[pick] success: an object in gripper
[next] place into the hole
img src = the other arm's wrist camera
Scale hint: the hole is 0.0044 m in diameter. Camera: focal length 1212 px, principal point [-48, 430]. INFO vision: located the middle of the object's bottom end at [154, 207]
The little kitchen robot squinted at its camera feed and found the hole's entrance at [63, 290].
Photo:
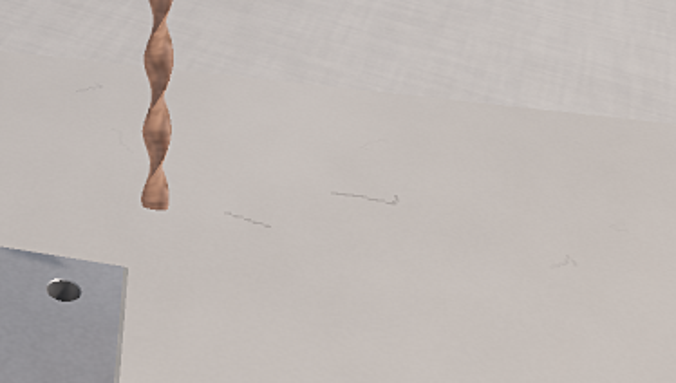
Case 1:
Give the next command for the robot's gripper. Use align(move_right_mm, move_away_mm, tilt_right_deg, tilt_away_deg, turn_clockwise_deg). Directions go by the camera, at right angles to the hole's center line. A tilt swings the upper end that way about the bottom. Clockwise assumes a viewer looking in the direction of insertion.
align(-9.0, -3.4, 11, -9, 0)
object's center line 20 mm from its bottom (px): [159, 44]
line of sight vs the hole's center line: 52 degrees
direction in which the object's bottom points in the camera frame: [0.07, 0.82, 0.56]
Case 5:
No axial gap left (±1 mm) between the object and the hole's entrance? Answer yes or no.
no
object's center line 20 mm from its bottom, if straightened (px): [191, 58]
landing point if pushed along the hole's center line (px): [134, 288]
